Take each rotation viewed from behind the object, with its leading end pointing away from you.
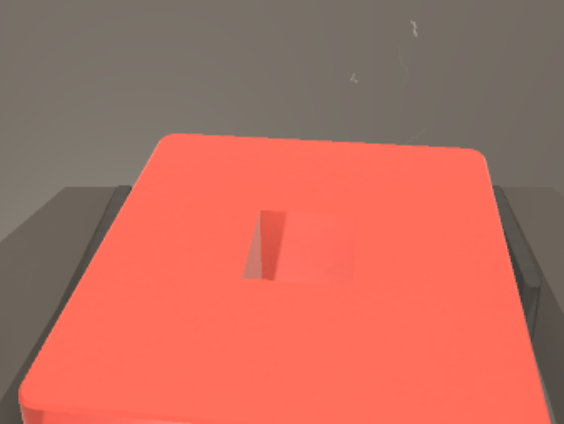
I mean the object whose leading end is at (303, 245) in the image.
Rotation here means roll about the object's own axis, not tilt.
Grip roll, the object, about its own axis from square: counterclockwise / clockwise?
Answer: counterclockwise
